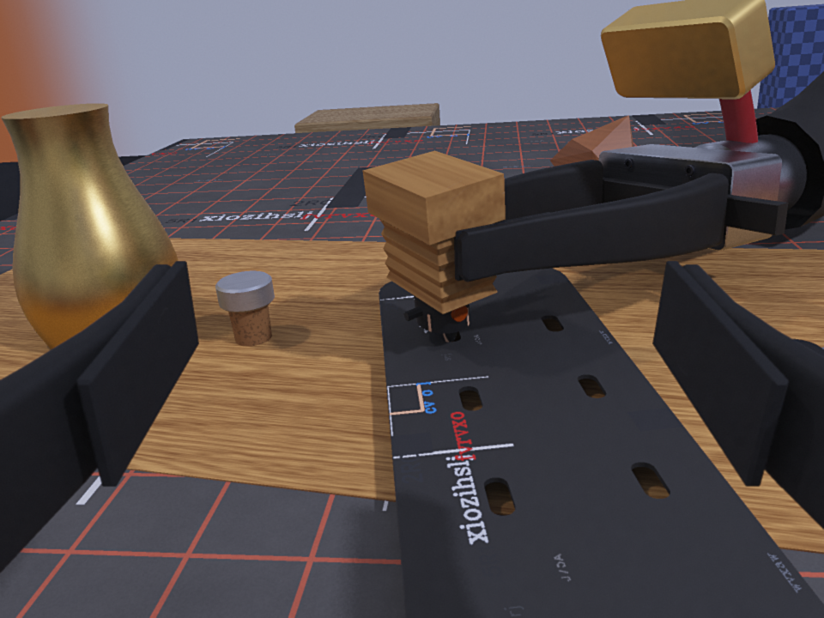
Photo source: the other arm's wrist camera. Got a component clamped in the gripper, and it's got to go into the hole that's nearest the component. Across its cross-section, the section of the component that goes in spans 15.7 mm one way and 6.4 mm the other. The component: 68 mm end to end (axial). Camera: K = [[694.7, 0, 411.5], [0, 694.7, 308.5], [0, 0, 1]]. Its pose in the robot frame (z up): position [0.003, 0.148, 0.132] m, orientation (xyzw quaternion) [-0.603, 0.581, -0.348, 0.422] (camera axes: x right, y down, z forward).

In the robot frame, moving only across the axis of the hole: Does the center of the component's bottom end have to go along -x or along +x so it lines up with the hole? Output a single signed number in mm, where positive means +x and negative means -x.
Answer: 3.4

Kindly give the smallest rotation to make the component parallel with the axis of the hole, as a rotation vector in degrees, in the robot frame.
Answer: [1, 5, 0]

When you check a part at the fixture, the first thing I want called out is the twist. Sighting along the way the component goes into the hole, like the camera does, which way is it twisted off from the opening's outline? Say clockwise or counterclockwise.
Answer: counterclockwise

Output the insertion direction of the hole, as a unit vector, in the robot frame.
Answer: [0.00, 0.00, -1.00]

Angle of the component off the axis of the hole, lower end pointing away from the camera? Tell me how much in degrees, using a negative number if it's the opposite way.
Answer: 5

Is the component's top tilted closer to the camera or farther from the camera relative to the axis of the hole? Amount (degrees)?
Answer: 5° closer

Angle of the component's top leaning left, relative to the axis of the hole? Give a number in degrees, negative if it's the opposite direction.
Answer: 1

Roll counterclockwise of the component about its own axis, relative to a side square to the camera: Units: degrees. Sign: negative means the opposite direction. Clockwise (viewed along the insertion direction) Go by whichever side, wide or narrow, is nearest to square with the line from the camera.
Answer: 32

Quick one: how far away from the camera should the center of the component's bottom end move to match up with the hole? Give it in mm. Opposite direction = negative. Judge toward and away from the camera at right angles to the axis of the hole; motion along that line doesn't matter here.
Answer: 3.2

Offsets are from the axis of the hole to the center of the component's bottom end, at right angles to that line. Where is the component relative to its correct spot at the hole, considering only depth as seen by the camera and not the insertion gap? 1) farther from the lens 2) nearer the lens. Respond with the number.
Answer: 2
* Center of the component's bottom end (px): (444, 335)
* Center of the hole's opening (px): (451, 333)
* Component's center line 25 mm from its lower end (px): (439, 280)
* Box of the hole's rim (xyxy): [441, 324, 461, 341]
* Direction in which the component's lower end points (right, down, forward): [0.09, 0.87, 0.48]
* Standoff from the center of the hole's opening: 0.6 mm
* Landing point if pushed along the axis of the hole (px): (444, 336)
